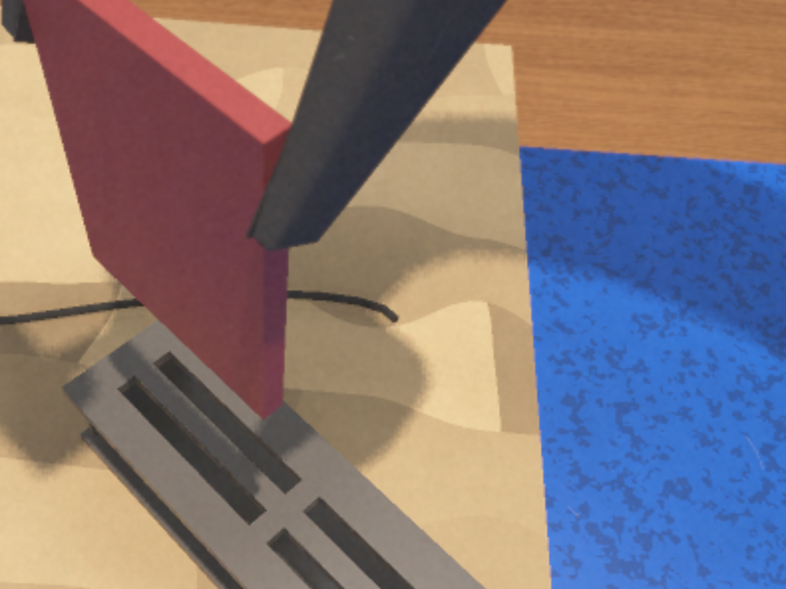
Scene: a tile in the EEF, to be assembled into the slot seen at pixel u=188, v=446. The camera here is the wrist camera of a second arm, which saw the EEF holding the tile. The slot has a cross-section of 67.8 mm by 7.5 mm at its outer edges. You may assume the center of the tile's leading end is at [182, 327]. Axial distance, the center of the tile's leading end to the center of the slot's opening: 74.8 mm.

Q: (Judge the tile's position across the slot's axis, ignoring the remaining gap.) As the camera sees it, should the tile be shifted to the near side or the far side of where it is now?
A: the far side

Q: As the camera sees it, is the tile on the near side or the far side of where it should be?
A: the near side

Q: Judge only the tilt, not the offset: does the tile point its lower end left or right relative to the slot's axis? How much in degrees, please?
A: 0 deg

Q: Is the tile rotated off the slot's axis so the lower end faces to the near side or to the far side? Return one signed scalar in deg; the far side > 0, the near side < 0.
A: 0

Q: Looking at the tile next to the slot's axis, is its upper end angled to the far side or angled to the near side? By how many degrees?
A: 0 deg
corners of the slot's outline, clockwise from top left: [117, 388], [134, 376], [266, 509], [249, 525]
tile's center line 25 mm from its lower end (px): [173, 263]
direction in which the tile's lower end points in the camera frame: [-0.02, 0.52, 0.85]
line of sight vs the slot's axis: 28 deg
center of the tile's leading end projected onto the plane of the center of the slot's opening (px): [202, 459]
